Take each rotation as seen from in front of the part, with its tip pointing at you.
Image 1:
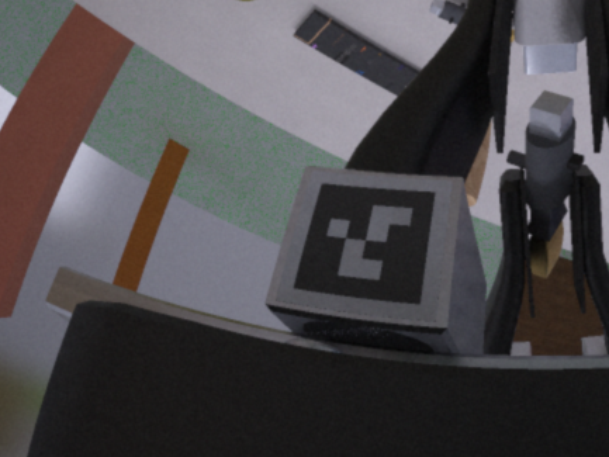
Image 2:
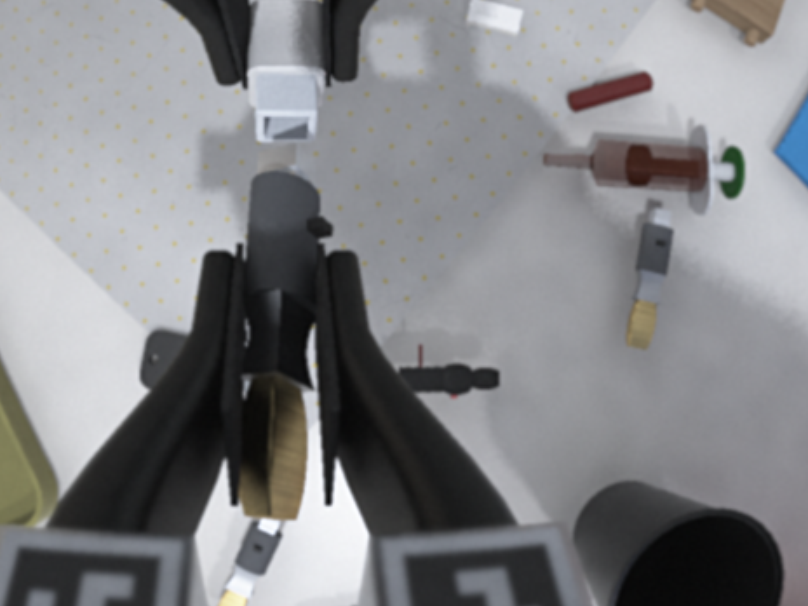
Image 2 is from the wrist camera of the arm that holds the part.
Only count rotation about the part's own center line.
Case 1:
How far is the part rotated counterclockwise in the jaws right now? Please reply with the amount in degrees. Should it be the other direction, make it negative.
-29
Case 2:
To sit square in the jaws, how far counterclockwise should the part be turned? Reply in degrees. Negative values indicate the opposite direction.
29
